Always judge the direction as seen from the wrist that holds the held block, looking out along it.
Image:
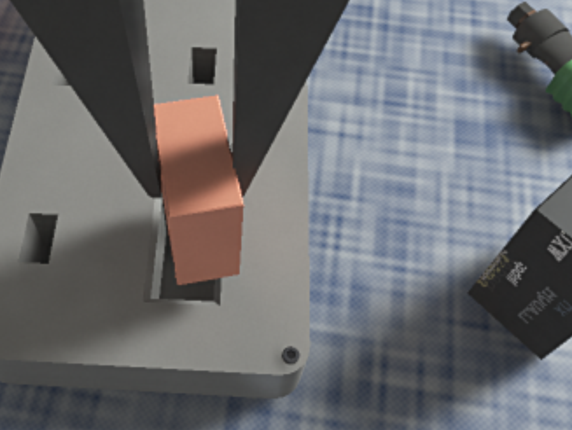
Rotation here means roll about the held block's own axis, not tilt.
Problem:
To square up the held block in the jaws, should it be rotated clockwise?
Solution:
yes
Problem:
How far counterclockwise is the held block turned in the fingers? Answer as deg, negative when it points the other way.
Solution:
10
